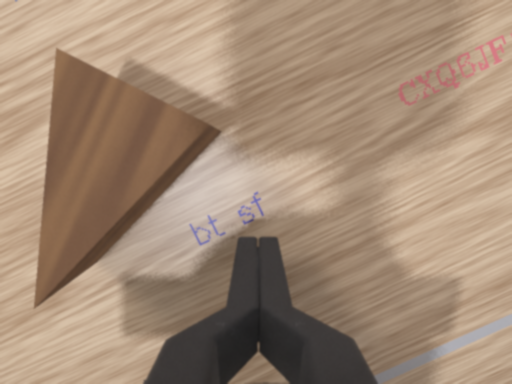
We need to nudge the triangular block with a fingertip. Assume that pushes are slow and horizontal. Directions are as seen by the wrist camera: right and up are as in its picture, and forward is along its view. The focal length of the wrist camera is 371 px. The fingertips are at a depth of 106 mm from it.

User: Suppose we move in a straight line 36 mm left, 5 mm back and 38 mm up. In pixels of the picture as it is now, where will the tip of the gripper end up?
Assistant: (124, 127)

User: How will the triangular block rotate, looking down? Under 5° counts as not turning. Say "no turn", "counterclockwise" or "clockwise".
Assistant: counterclockwise

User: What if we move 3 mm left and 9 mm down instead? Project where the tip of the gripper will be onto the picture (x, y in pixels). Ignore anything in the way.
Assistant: (248, 292)

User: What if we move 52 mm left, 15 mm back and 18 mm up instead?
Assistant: (47, 200)
